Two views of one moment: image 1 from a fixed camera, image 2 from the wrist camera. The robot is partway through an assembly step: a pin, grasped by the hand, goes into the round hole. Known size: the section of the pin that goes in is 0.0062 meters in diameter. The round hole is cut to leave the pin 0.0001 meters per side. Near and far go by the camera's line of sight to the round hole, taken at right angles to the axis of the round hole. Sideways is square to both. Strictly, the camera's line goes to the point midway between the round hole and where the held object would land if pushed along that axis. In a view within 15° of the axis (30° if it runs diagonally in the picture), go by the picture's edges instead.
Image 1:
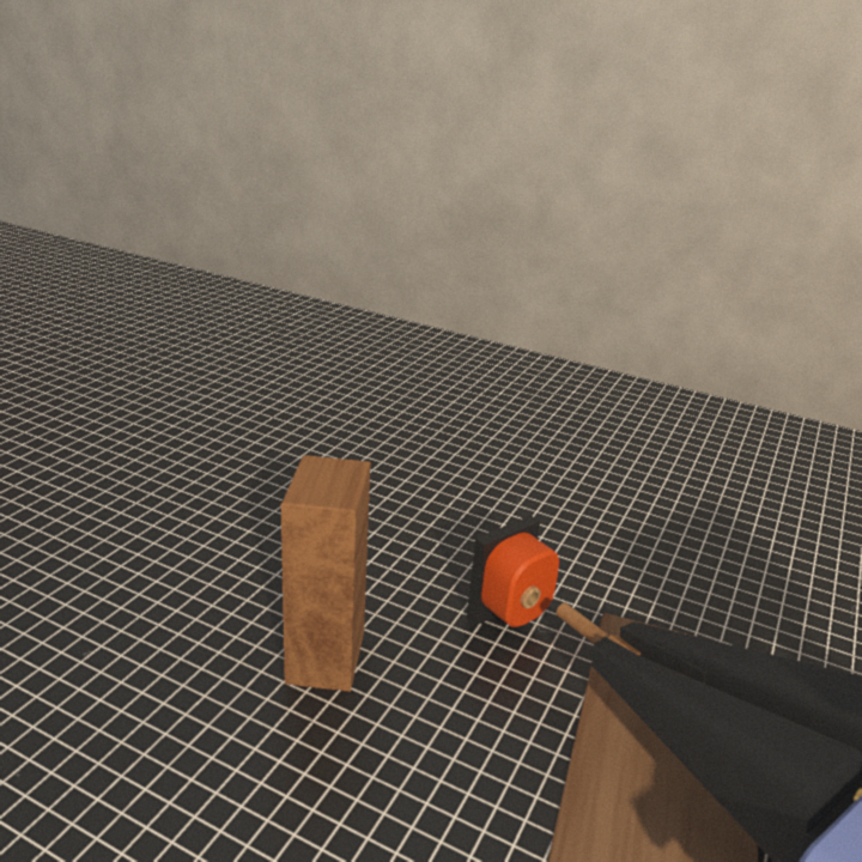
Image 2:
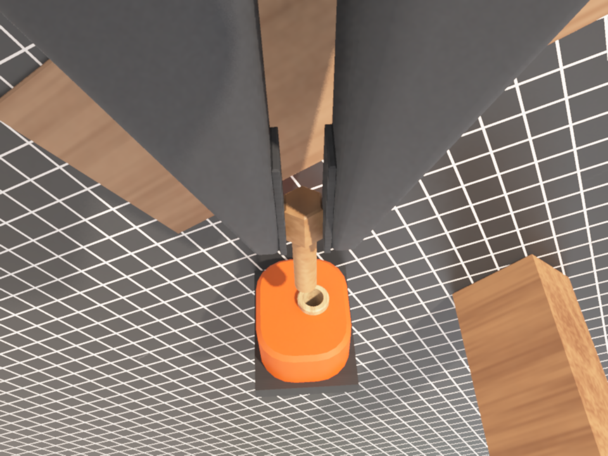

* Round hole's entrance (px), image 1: [532, 598]
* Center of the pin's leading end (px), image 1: [561, 609]
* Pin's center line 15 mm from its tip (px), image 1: [589, 630]
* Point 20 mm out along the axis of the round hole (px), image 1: [567, 626]
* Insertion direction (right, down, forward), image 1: [-0.61, -0.41, 0.68]
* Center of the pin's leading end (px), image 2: [305, 283]
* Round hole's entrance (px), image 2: [313, 297]
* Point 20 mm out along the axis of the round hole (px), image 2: [312, 261]
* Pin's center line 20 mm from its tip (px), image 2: [304, 242]
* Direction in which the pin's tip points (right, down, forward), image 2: [0.02, 0.59, 0.81]
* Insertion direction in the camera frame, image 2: [0.02, 0.59, 0.81]
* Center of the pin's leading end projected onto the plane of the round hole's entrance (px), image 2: [306, 307]
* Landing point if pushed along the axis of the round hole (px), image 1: [537, 590]

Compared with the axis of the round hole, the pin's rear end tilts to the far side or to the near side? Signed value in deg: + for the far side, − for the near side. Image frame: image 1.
0.0
